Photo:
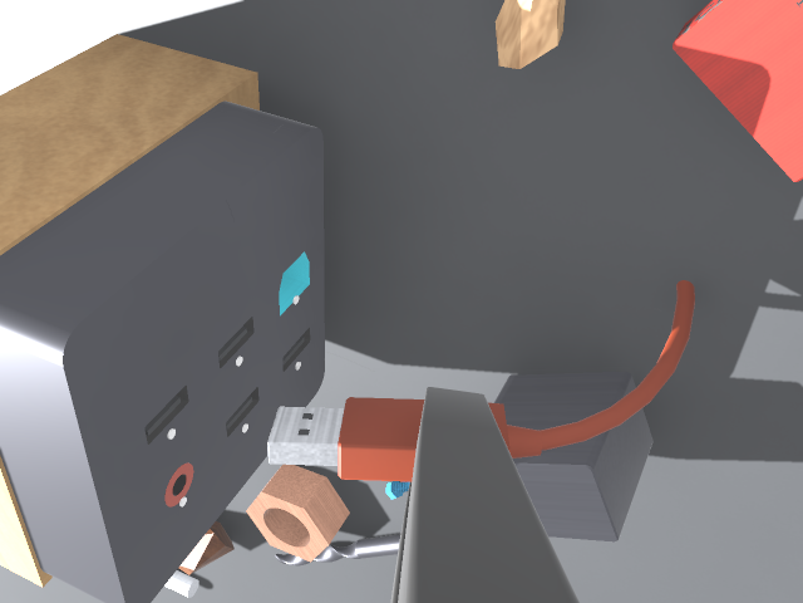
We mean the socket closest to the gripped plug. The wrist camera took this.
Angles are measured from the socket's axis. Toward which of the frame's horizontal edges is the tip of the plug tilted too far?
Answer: Toward the bottom edge
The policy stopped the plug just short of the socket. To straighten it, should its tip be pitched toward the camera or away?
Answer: Its tip should be pitched away from the camera.
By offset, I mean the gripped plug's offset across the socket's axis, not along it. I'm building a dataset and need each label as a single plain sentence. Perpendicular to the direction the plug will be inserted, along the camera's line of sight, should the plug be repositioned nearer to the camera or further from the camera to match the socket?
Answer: It should be repositioned further from the camera.
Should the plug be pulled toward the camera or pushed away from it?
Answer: pushed
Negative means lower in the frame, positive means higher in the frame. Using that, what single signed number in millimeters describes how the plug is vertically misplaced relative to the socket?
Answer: +4.0 mm
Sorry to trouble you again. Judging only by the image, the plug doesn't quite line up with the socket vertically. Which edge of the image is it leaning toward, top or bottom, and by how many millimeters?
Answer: Top, 4.0 mm
